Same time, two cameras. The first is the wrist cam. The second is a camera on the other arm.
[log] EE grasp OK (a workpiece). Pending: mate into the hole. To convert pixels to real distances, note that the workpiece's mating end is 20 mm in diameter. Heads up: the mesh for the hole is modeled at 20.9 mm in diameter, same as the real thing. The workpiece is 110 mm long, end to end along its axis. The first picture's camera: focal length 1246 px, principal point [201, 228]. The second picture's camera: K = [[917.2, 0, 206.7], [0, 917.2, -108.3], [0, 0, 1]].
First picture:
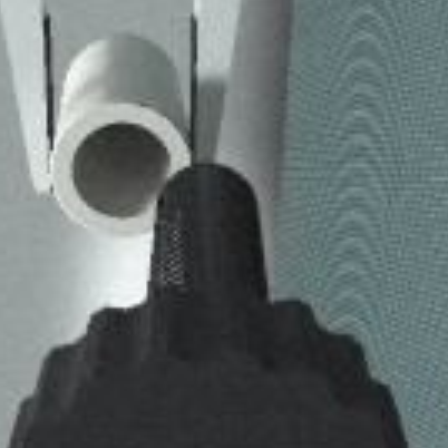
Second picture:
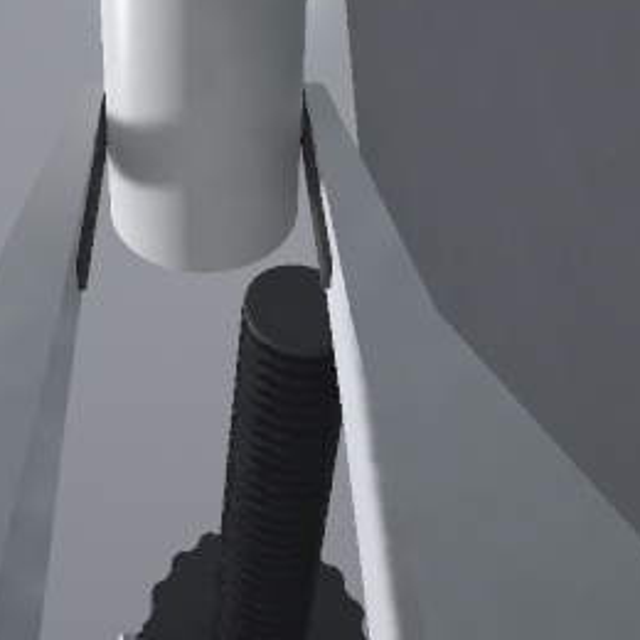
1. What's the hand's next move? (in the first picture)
Swing the workpiece's tail end 3° right, pivoting on its tip. Shift the workpiece 1.62 cm left and 0.21 cm closer to the camera. Then push it straight in.
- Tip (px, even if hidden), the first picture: [207, 209]
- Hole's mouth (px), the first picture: [122, 171]
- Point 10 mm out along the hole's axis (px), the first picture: [122, 186]
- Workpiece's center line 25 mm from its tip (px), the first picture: [207, 257]
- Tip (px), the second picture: [300, 304]
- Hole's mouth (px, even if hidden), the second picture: [204, 204]
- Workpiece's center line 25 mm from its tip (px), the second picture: [287, 410]
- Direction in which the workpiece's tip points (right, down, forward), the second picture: [0.06, -0.93, -0.37]
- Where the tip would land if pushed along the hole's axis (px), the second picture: [305, 201]
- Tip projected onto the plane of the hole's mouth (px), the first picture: [200, 174]
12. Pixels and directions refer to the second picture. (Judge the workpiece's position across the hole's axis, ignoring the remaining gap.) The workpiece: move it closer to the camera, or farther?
Closer
